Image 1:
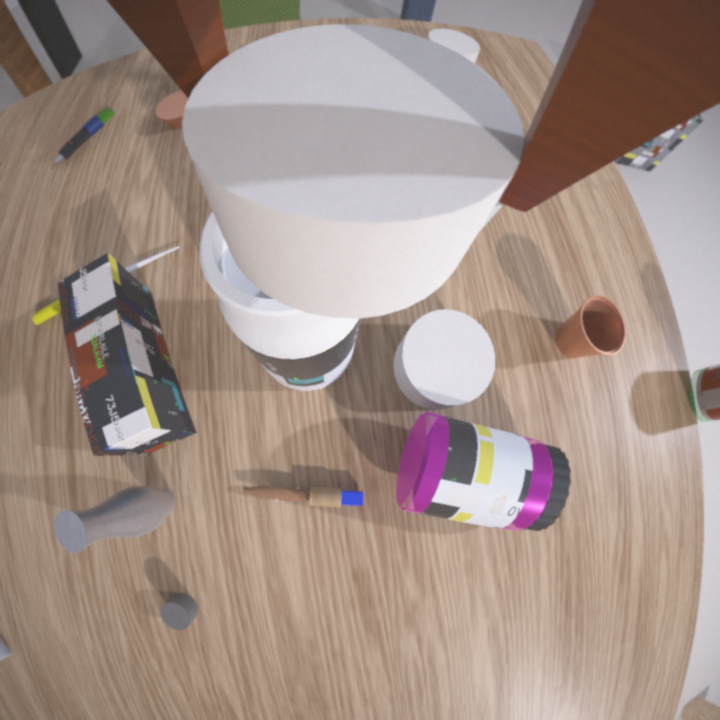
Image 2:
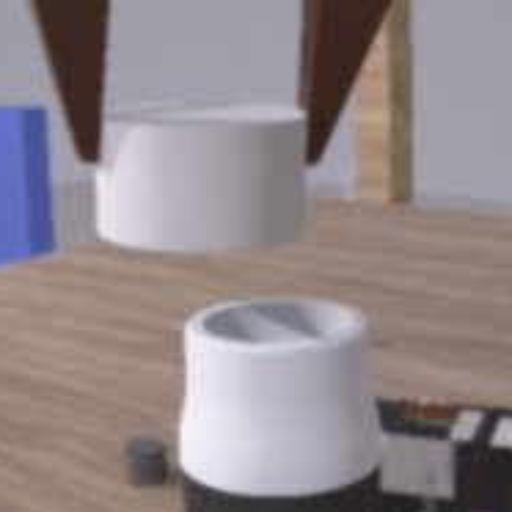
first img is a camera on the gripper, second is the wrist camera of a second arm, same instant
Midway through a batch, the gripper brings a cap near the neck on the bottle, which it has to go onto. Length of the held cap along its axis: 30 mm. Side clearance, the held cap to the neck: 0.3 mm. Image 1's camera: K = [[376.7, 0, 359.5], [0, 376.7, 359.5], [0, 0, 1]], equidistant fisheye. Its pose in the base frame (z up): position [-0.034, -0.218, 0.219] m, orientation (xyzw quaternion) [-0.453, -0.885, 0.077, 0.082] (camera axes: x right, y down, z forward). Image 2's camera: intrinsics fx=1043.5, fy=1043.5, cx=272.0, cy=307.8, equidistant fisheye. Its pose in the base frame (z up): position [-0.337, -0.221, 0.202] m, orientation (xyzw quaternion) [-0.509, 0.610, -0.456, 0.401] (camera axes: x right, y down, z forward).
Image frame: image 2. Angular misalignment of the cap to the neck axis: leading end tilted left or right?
Left

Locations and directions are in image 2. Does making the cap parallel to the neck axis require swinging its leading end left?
No

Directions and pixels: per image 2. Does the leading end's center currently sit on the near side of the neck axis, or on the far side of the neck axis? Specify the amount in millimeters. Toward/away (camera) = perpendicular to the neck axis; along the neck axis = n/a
Near side, 5.7 mm

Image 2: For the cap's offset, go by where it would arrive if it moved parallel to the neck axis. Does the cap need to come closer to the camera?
No.

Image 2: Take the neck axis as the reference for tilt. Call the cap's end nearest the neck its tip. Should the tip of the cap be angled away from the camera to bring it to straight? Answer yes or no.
no

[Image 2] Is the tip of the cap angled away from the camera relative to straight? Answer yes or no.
yes

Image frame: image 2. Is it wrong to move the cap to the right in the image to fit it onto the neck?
No

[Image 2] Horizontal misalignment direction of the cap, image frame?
left

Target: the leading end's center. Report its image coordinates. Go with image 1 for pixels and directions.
(347, 204)

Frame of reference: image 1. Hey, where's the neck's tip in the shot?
(280, 234)

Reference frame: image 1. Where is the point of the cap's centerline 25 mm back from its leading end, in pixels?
(355, 112)

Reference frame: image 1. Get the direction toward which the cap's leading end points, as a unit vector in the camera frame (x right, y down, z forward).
[-0.08, 0.26, 0.96]

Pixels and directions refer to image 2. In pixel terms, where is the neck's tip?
(277, 320)

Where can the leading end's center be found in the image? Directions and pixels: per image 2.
(201, 227)

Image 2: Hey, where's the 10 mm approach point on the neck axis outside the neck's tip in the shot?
(276, 284)

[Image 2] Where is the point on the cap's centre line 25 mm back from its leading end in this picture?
(201, 130)

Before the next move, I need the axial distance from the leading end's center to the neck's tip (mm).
27.0 mm

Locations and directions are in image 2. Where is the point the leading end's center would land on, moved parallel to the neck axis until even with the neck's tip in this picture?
(205, 329)

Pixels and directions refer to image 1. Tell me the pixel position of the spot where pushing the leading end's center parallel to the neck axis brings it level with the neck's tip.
(342, 261)
